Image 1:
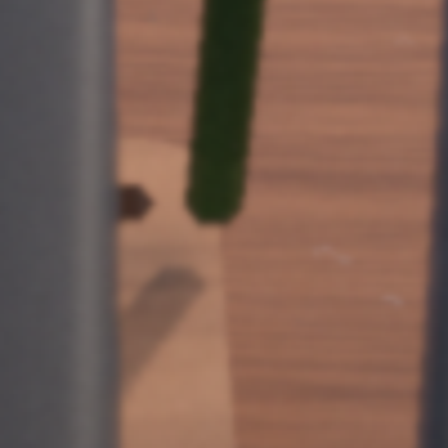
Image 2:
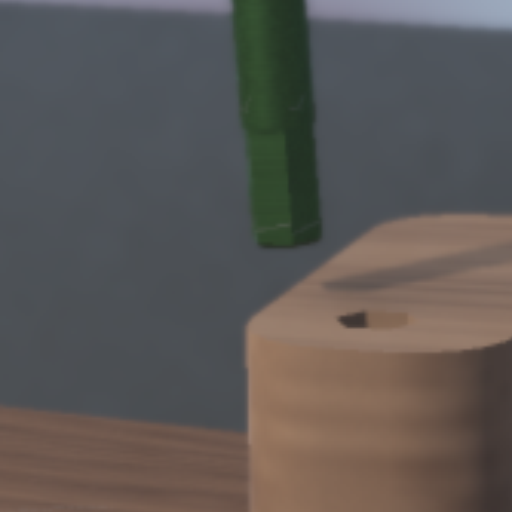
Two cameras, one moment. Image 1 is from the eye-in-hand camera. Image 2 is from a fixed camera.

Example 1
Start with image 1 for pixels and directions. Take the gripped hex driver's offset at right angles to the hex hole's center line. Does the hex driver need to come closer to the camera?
No.

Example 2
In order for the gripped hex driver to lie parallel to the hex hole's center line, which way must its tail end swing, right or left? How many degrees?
3° left

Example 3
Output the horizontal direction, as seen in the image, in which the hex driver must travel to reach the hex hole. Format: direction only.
left

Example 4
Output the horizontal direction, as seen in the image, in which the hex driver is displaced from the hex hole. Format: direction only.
right
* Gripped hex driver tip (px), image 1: (213, 210)
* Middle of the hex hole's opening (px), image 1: (123, 203)
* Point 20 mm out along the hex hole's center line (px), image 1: (121, 66)
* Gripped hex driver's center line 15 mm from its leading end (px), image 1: (223, 105)
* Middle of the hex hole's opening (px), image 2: (376, 320)
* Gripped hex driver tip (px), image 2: (287, 242)
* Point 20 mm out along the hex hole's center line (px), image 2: (373, 74)
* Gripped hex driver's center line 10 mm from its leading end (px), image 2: (278, 124)
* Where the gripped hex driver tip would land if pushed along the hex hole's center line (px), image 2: (288, 297)
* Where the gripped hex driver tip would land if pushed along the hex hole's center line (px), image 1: (212, 241)

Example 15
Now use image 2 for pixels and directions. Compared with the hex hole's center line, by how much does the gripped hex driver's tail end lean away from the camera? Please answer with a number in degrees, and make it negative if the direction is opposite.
0
